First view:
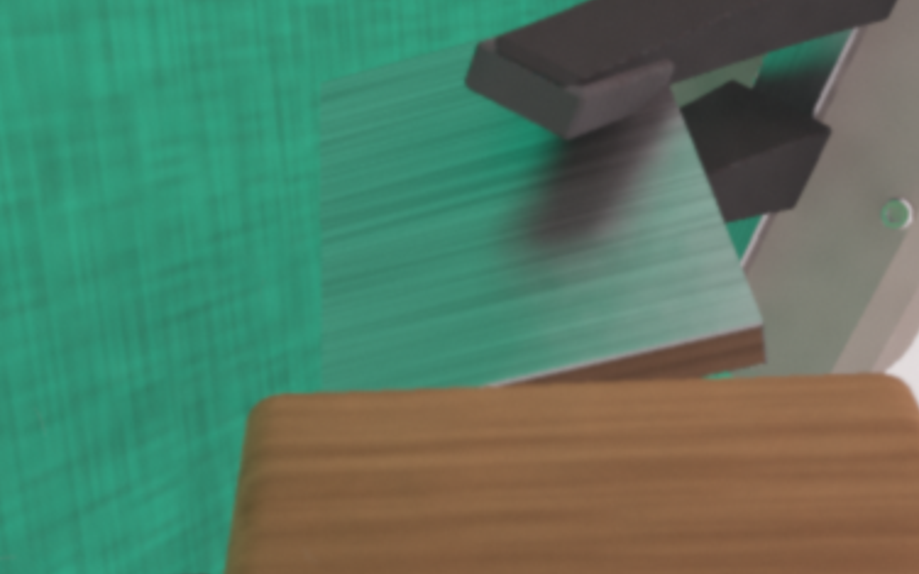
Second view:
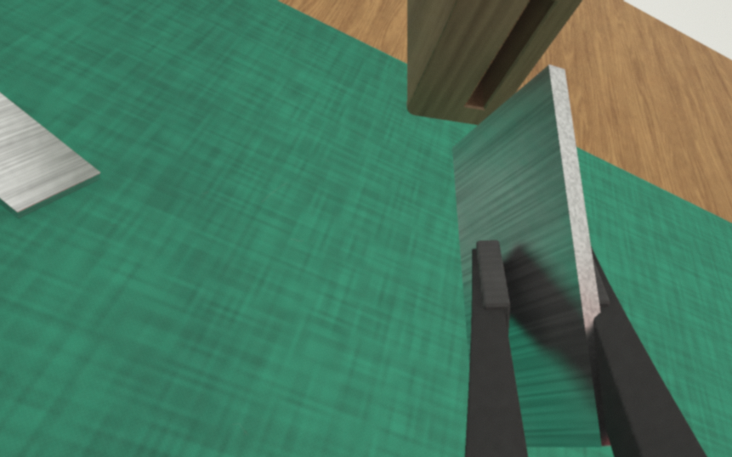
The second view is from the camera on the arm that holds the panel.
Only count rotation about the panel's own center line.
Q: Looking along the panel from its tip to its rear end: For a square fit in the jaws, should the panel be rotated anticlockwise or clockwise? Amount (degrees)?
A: 31 degrees clockwise
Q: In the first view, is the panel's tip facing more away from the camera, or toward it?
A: Toward
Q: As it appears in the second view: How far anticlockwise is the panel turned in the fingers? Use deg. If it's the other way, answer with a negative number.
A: -31
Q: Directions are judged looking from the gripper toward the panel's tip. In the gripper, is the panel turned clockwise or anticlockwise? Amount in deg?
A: 31 degrees clockwise
